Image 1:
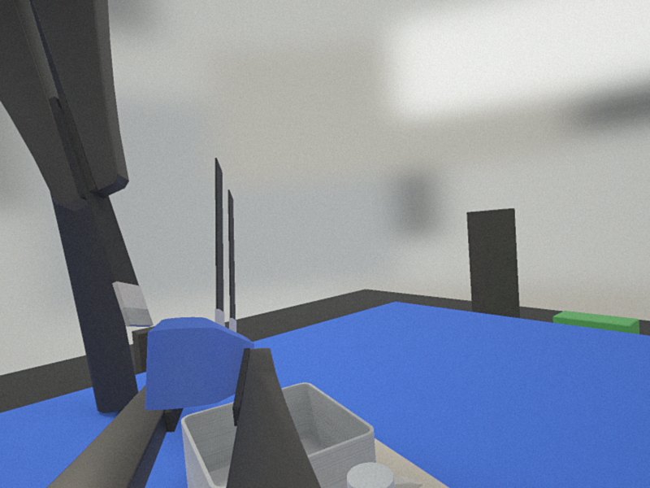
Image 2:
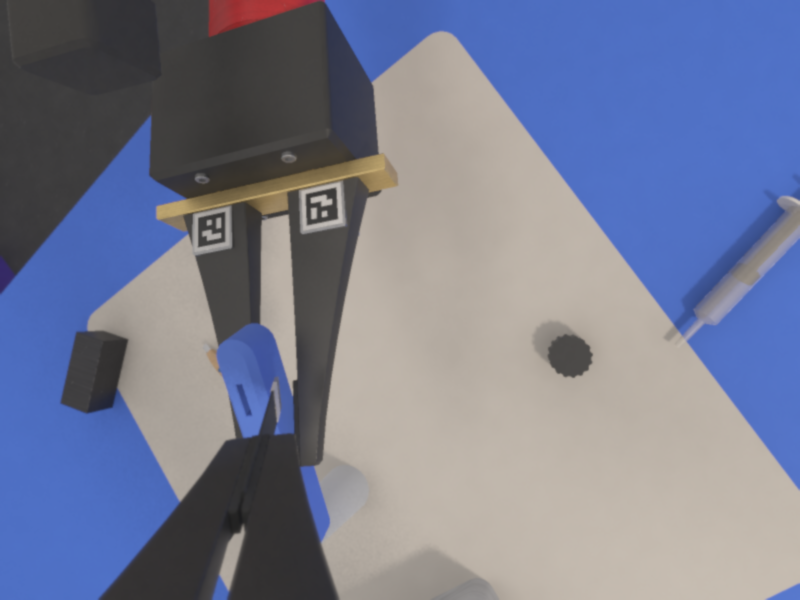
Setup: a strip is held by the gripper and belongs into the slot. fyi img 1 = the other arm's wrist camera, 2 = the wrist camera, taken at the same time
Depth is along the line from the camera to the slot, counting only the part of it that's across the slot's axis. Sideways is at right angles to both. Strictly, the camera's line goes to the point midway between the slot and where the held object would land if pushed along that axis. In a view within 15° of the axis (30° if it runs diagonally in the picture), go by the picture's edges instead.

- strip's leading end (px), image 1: x=140, y=325
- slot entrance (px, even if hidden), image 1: x=201, y=325
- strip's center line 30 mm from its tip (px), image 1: x=101, y=208
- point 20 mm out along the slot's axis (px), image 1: x=201, y=241
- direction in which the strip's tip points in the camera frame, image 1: [0.41, 0.89, -0.22]
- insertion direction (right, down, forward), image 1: [0.08, 0.96, -0.27]
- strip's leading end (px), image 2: x=278, y=391
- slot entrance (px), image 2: x=243, y=400
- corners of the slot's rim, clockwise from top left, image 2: x=235, y=385, x=241, y=384, x=251, y=415, x=245, y=416
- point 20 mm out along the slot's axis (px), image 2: x=207, y=437
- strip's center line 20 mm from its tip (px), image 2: x=269, y=423
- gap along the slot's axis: 0.6 mm
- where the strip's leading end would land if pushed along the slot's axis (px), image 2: x=279, y=391
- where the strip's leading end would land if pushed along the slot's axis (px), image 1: x=140, y=328
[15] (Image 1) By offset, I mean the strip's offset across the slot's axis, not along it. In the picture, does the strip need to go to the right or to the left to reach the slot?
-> It needs to go to the right.
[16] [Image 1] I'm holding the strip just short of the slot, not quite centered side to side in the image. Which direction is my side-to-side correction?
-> Rightward.
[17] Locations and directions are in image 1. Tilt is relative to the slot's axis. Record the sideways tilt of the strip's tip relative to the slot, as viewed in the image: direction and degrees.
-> Right, 19°
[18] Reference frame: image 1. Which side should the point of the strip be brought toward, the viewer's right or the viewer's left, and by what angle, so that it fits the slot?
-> The viewer's left, 19°
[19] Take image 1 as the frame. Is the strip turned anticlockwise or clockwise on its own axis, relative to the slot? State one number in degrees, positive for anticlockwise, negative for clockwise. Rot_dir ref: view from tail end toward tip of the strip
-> -10
